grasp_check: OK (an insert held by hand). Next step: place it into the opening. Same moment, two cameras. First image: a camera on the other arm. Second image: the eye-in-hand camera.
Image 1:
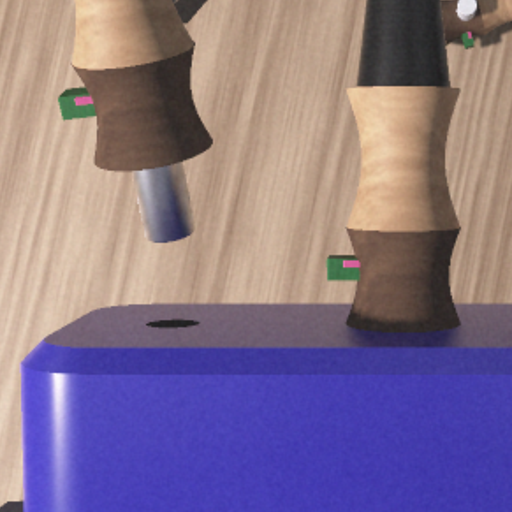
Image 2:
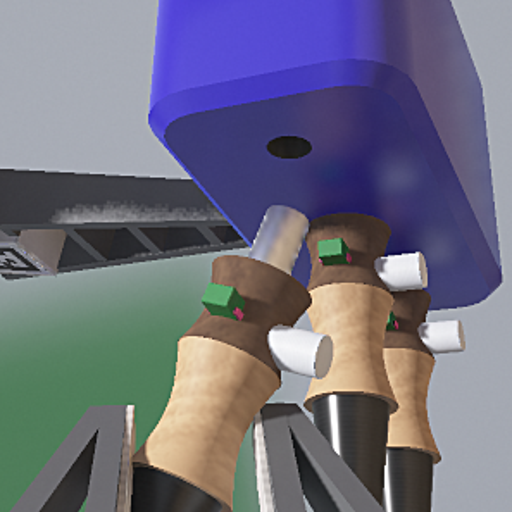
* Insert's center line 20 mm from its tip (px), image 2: (223, 377)

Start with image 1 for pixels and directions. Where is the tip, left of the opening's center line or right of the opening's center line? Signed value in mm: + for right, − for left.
-0.1
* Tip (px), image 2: (288, 216)
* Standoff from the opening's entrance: 9.1 mm
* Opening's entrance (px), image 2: (289, 147)
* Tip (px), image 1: (170, 233)

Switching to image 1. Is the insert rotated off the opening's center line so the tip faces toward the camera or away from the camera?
Away
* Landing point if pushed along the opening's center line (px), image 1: (172, 323)
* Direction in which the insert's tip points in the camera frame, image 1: [0.12, 0.92, 0.37]
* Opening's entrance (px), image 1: (173, 323)
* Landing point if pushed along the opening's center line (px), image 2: (289, 147)
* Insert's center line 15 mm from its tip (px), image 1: (141, 88)

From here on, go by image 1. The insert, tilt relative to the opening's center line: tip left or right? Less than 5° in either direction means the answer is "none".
Right

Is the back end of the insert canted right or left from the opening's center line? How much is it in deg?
10° left
